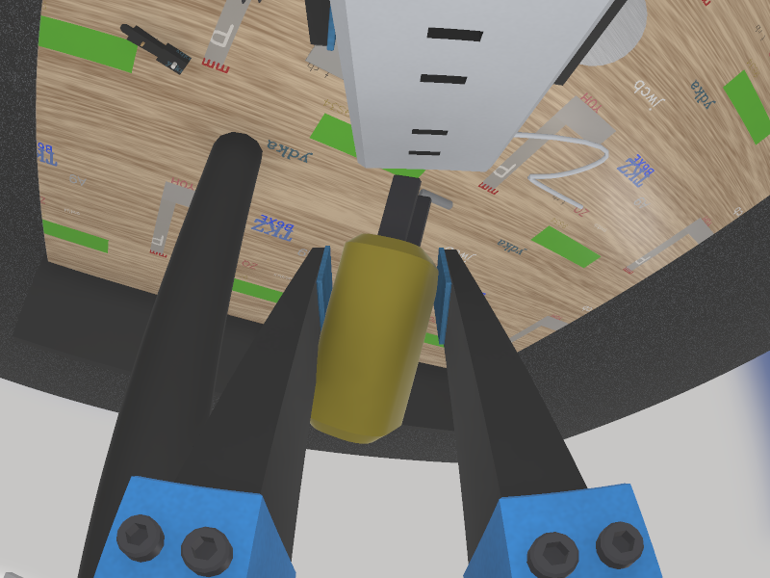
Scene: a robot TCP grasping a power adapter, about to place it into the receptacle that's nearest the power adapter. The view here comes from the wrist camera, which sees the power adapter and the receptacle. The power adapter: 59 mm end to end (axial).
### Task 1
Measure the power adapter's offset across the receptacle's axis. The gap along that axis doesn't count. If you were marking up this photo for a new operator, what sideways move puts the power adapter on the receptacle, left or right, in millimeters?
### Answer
Right, 2.9 mm
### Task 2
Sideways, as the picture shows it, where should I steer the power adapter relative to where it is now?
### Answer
Further right
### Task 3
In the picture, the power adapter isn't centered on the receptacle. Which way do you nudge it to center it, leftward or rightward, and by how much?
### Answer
Rightward, 2.9 mm
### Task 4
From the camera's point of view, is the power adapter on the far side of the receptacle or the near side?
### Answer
The far side
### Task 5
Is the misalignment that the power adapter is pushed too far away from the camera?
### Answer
Yes
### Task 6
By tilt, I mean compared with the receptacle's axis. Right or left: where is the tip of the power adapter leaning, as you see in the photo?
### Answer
right
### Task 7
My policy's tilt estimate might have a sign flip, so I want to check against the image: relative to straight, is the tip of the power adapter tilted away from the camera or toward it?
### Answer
The tip is tilted away from the camera.
